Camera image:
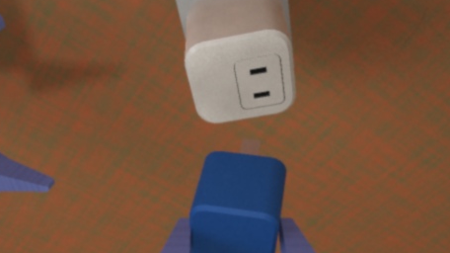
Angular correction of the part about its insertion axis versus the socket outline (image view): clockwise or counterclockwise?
counterclockwise
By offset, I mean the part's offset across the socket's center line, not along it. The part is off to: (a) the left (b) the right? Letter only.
a
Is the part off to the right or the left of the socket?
It's off to the left.
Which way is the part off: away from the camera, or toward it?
toward
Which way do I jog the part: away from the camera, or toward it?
away
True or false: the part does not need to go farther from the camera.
False
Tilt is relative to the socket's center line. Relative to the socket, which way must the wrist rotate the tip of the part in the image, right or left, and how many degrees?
Left, 11 degrees
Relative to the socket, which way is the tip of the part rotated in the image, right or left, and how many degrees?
Right, 11 degrees
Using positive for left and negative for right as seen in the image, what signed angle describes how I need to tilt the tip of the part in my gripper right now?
11°
